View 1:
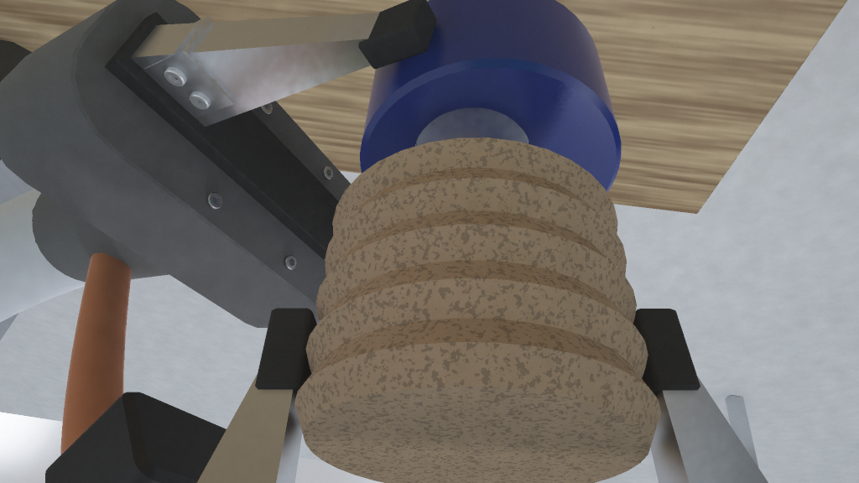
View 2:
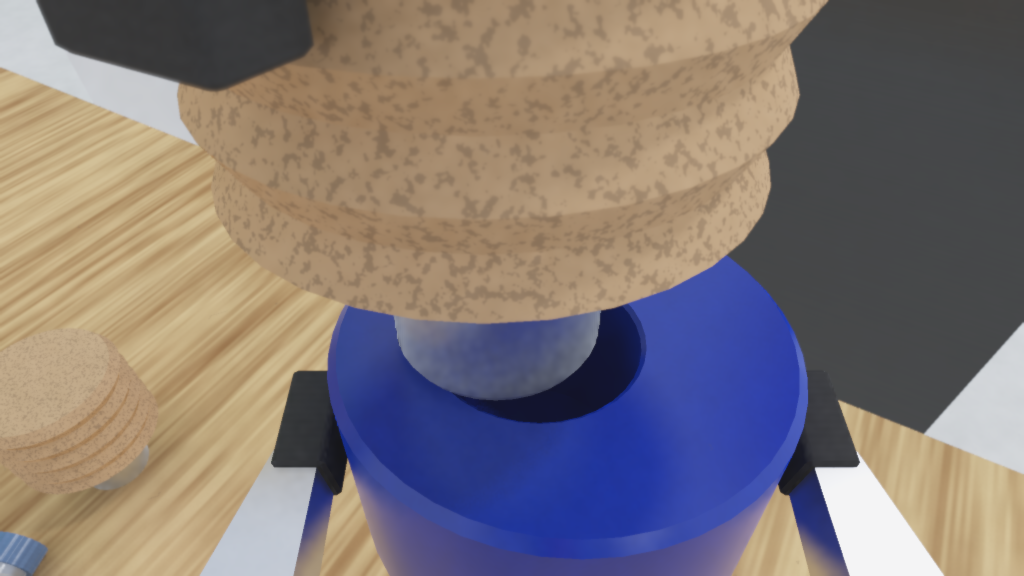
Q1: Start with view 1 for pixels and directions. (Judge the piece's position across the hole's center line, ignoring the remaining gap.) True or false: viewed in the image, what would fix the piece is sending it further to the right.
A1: True

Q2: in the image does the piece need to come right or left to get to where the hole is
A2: right

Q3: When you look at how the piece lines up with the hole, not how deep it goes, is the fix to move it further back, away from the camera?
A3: Yes

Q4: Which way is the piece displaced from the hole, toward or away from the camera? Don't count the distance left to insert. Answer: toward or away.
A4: toward

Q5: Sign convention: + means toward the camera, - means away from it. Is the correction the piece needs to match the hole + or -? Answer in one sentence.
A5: The correction is -.
